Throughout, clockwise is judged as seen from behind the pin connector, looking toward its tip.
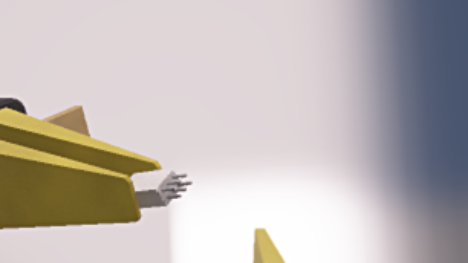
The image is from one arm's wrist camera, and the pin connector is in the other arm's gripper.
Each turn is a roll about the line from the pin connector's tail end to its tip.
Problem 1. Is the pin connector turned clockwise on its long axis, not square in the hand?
yes
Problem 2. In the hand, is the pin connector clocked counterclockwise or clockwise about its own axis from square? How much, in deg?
clockwise, 18.6°
